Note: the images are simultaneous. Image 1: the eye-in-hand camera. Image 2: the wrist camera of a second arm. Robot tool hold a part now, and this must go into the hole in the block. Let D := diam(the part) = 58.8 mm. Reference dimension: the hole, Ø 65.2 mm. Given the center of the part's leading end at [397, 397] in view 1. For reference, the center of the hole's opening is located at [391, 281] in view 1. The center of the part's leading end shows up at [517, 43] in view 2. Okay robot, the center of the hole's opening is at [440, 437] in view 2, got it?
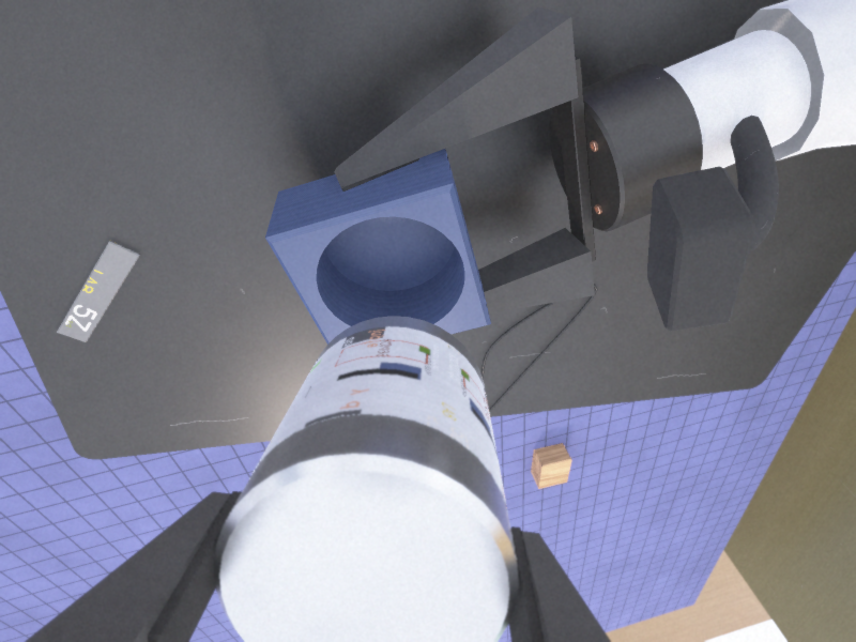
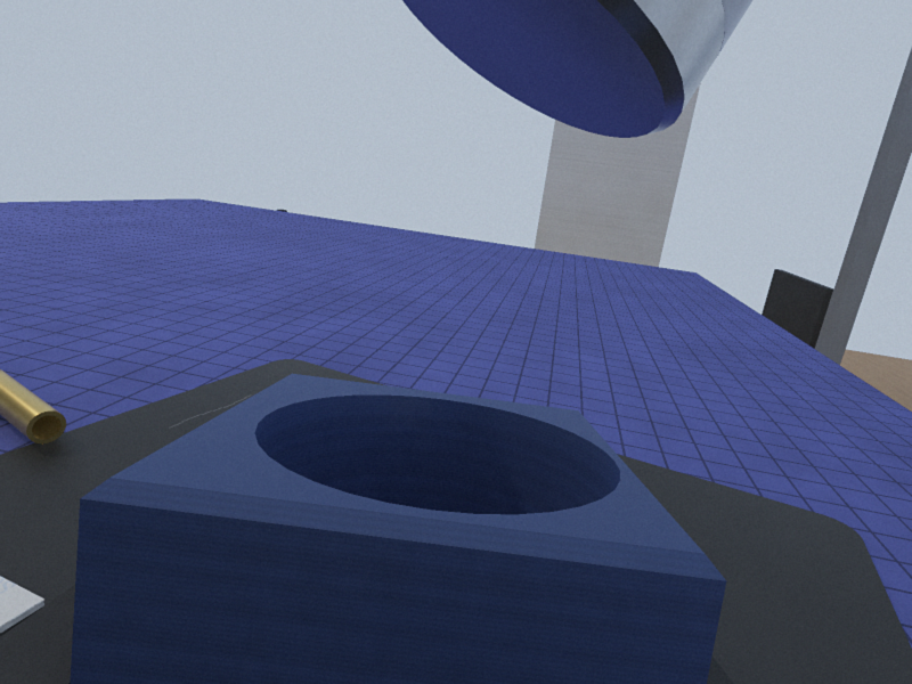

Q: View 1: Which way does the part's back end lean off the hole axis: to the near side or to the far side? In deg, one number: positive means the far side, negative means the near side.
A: -23
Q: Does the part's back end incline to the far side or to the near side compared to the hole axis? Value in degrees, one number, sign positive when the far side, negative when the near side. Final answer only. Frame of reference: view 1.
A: -23
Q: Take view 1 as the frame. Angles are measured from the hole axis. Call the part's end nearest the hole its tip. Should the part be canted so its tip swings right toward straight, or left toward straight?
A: Left
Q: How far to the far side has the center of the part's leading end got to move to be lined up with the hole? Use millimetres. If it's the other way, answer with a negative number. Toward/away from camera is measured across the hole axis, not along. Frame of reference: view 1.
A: 4.7
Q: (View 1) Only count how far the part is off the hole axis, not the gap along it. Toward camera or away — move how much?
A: 4.7 mm away from the camera.
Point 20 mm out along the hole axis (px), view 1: [392, 311]
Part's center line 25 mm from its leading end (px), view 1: [390, 436]
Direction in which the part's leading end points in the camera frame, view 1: [0.02, -0.32, 0.95]
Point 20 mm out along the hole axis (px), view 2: [454, 331]
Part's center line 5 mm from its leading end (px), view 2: [533, 16]
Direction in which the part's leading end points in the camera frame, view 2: [-0.52, 0.85, 0.13]
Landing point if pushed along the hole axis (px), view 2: [463, 443]
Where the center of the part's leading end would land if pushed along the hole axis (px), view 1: [392, 273]
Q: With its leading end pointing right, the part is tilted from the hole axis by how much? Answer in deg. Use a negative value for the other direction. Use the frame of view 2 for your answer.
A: -24
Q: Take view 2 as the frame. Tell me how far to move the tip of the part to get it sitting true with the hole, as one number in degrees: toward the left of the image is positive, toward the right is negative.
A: -24°
